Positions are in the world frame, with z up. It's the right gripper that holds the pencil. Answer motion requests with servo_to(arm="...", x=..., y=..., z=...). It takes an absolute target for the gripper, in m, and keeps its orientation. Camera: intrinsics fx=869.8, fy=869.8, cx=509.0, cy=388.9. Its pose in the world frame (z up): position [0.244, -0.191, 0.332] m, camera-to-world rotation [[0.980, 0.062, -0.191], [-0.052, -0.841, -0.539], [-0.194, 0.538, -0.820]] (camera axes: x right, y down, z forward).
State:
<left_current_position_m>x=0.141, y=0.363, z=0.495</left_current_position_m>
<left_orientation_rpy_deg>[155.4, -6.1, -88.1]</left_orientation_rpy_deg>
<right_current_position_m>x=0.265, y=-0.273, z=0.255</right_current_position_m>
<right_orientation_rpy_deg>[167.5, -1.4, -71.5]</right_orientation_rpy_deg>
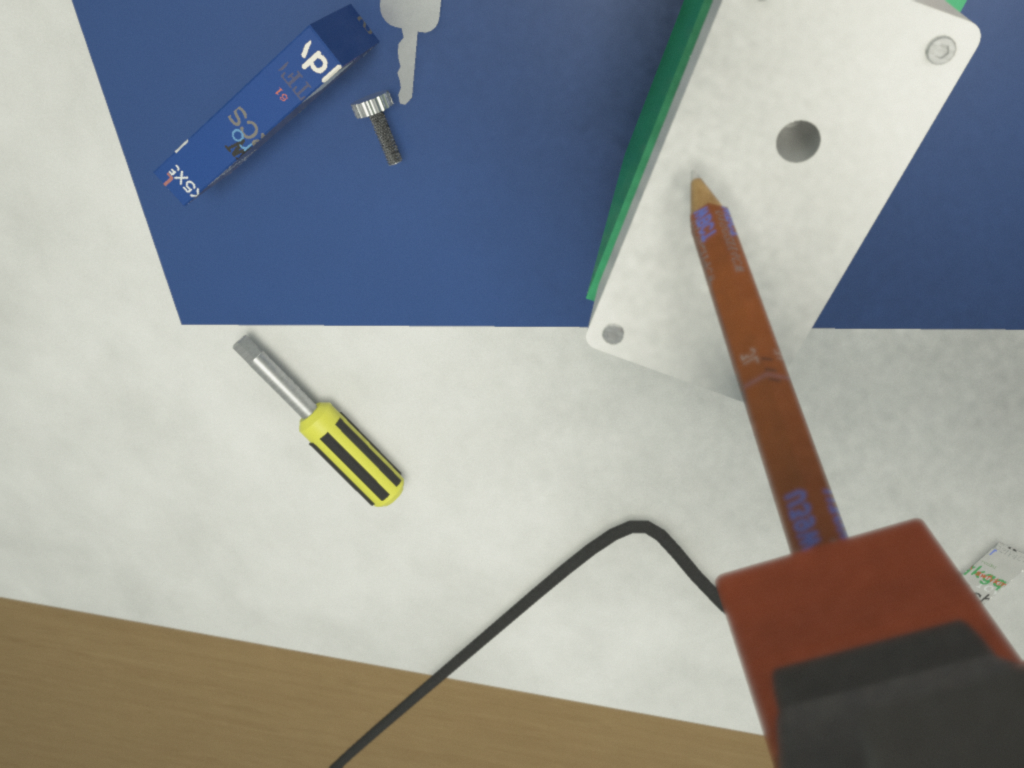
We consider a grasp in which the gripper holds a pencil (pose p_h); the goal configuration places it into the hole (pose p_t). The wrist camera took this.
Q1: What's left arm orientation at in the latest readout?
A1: [155.4, -6.1, -88.1]
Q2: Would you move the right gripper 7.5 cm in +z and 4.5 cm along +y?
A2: servo_to(arm="right", x=0.265, y=-0.228, z=0.330)
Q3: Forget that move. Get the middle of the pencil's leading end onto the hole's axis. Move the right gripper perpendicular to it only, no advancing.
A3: servo_to(arm="right", x=0.284, y=-0.271, z=0.255)
